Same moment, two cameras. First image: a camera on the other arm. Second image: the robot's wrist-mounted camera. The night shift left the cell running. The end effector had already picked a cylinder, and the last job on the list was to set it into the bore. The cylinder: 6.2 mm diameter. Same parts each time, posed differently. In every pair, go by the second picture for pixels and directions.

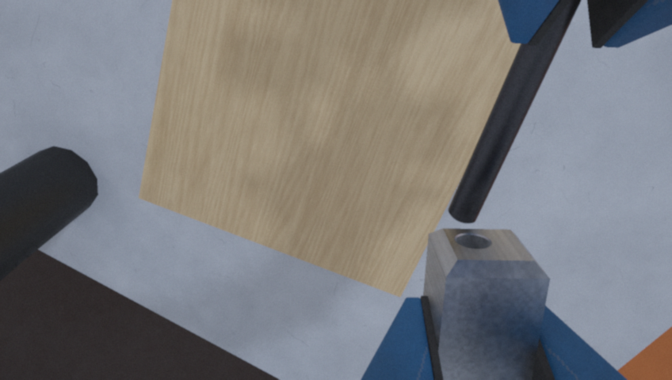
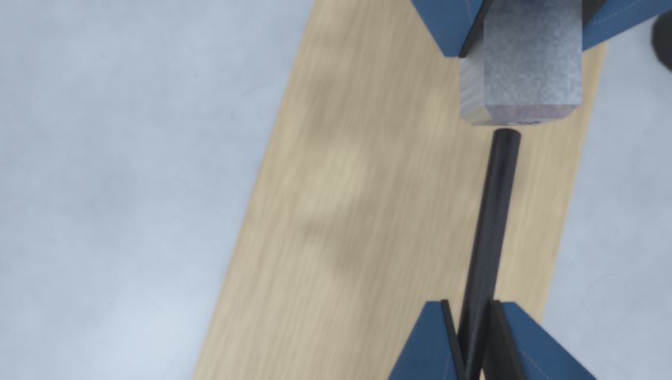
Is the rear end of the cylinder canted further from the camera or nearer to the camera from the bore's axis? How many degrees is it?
Nearer, 14°

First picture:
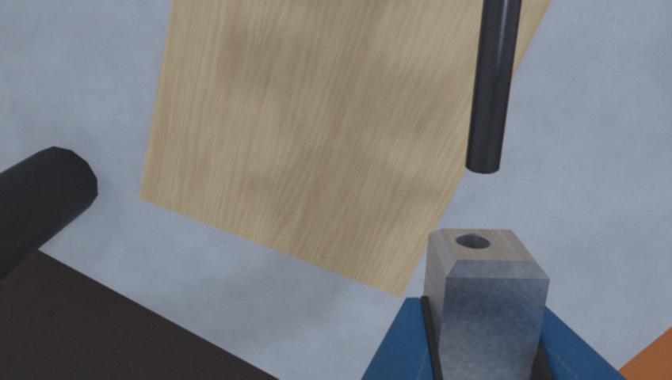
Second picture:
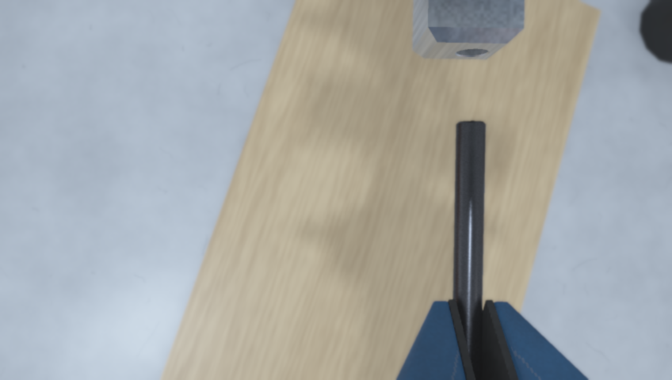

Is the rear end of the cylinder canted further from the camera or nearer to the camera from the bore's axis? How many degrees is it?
0°
